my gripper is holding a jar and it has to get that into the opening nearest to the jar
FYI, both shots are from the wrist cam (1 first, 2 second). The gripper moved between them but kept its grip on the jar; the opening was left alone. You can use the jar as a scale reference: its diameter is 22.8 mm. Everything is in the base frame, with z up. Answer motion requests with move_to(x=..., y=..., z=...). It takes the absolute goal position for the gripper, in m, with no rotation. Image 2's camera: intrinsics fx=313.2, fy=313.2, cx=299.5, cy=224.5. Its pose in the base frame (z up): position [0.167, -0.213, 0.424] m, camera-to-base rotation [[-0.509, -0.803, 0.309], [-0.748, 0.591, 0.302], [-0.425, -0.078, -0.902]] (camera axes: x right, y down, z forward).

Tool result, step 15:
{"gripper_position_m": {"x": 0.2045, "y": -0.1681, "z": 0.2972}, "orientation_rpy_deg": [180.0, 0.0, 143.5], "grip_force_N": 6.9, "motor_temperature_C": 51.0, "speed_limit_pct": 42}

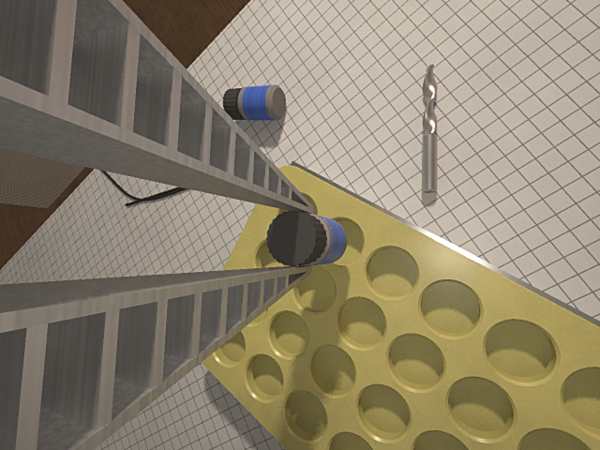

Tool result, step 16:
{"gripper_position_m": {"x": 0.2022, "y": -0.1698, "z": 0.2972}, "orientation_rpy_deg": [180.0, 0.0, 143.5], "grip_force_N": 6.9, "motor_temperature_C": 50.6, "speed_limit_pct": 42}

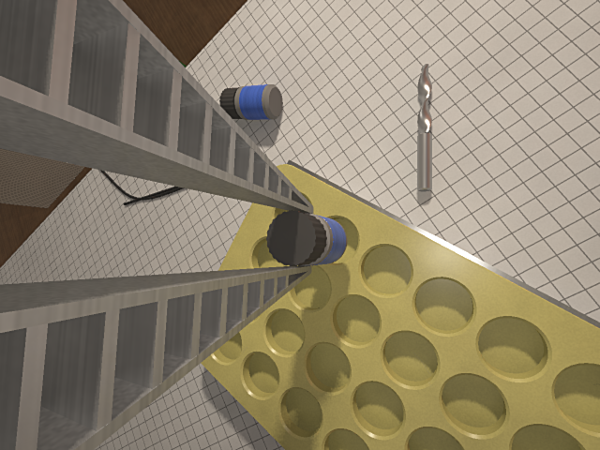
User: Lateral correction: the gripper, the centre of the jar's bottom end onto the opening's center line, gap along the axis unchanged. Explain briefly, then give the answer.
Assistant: Now at {"x": 0.2022, "y": -0.1698, "z": 0.2972}
Move by {"x": 0.0007, "y": -0.0006, "z": 0.0000}
x: 0.2022 + 0.0007 = 0.2029
y: -0.1698 - 0.0006 = -0.1704
z: 0.2972 + 0.0000 = 0.2972
Answer: move_to(x=0.2029, y=-0.1704, z=0.2972)
